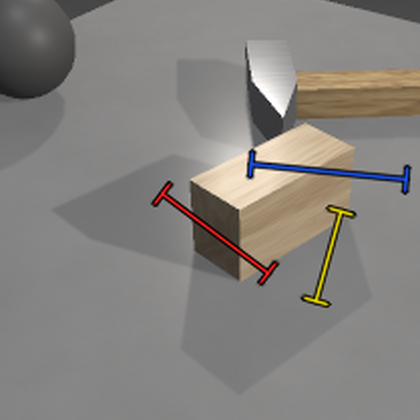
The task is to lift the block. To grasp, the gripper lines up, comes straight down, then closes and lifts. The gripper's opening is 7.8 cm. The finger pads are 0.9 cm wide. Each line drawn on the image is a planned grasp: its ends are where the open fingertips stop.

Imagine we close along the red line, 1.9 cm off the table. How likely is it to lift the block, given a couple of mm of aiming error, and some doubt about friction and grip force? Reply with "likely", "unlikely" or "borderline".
likely
